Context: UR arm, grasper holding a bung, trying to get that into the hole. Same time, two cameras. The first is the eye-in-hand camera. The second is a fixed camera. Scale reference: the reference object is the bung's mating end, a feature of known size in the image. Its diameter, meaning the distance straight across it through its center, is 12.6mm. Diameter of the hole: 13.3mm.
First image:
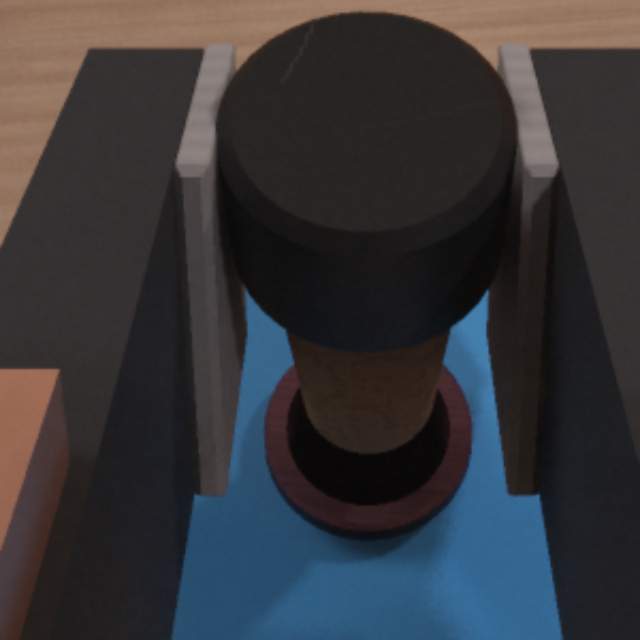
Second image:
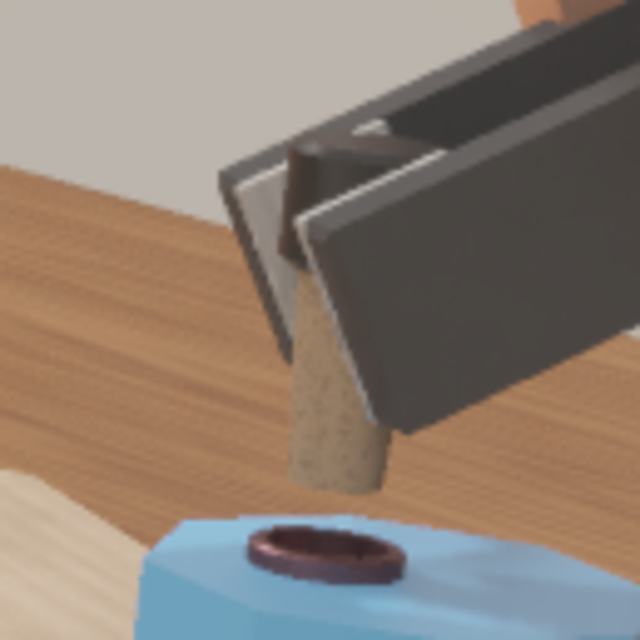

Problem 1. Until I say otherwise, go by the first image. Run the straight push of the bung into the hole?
Yes. It's lined up and straight, so push it straight in.
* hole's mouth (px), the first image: [368, 425]
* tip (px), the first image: [368, 391]
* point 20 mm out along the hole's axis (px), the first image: [367, 307]
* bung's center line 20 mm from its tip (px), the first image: [367, 259]
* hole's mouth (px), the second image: [327, 543]
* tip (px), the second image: [335, 482]
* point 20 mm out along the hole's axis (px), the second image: [349, 357]
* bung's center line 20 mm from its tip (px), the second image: [356, 296]
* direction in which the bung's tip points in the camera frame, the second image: [-0.11, 0.97, 0.21]
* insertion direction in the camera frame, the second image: [-0.11, 0.97, 0.21]
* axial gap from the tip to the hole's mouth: 6.5 mm
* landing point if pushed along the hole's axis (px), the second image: [327, 543]
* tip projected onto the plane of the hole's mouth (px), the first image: [369, 426]
